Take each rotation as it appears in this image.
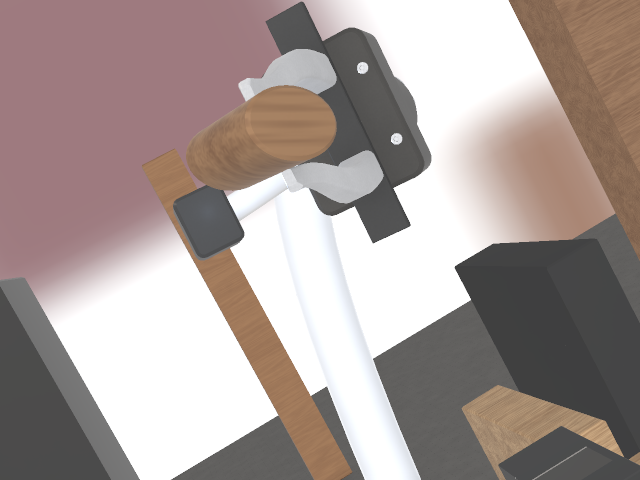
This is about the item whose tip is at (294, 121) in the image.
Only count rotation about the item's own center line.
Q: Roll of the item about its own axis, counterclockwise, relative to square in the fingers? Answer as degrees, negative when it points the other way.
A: -19
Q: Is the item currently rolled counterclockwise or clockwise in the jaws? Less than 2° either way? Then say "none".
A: clockwise
